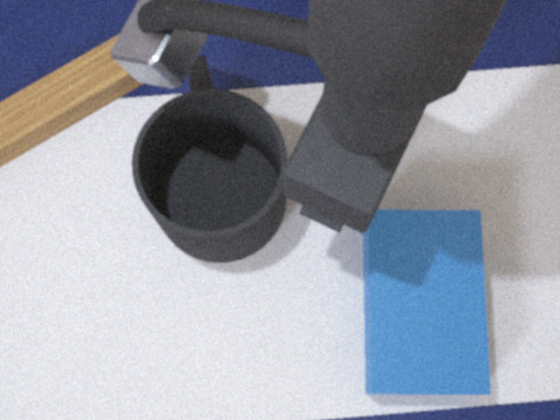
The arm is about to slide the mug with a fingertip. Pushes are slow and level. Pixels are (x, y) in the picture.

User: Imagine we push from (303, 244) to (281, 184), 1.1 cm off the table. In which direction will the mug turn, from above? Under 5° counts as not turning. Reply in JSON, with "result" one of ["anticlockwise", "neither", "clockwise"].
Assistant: {"result": "anticlockwise"}

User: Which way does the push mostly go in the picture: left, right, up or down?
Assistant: up
